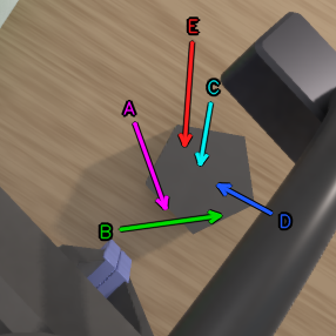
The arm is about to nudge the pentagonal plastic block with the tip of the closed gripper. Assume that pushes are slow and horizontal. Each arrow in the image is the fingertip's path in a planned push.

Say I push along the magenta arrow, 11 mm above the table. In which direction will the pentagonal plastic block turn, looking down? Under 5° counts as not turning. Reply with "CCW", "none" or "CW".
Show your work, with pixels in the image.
The push goes from (134, 123) to (165, 207).
In the image, it goes mostly down.
The center of mass is at (200, 175).
The push's line passes left of the center of mass.
Pushing down, left of the center of mass, turns it counterclockwise.
Answer: CCW
